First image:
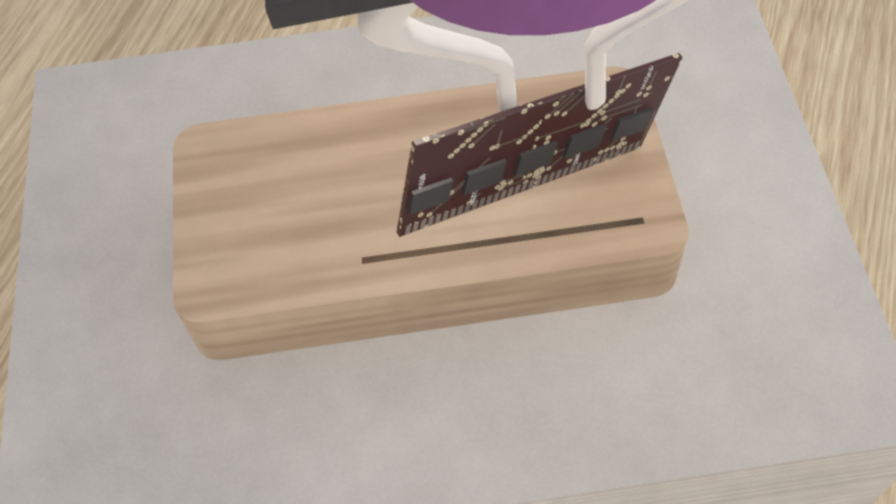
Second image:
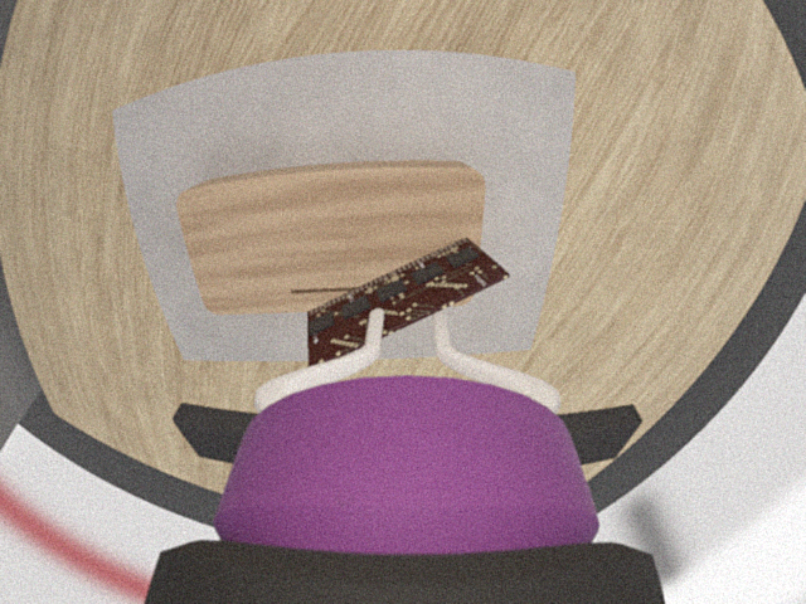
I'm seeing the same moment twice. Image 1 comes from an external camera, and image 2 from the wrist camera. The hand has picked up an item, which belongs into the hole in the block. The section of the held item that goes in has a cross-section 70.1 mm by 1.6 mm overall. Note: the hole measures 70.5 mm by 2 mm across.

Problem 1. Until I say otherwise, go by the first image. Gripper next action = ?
Swing the item's back end 11 degrees left and 2 degrees towards the camera, pivoting on its leading end. Twist it 21 degrees clockwise, as seen from its back end. Shift the item 5 mm left and 11 mm towards the camera. Then push it straight in.
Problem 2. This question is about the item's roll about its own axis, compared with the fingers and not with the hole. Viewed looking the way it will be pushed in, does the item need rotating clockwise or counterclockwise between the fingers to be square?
clockwise
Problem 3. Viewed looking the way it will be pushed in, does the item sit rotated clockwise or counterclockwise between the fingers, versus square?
counterclockwise
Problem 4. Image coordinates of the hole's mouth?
[503, 240]
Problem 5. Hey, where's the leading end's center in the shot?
[524, 188]
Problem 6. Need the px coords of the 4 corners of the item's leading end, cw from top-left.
[401, 230], [632, 145], [635, 150], [404, 235]
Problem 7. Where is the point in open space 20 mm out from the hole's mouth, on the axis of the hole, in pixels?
[503, 194]
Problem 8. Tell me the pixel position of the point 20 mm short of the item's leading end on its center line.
[541, 136]
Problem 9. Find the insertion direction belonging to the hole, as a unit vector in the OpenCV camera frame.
[0.05, 0.52, 0.85]
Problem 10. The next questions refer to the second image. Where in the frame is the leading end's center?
[387, 274]
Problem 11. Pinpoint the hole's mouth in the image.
[371, 288]
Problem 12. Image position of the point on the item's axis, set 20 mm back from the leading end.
[399, 300]
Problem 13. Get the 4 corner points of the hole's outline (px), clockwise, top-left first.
[292, 289], [451, 283], [451, 287], [293, 293]
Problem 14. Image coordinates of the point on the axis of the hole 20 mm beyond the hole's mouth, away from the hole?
[370, 315]
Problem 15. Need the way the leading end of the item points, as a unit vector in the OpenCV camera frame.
[-0.25, -0.51, 0.83]
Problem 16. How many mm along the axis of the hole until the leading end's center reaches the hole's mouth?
7 mm
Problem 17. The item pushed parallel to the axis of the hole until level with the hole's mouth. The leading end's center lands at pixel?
[386, 267]
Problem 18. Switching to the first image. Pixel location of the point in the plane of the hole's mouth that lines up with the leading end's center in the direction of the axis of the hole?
[523, 204]
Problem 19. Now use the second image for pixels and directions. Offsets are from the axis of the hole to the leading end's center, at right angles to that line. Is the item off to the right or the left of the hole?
It's off to the right.
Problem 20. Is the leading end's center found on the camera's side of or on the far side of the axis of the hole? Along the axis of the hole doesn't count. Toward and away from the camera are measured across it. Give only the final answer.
Camera's side
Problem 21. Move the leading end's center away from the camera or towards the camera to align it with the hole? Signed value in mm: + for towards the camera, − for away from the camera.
-10
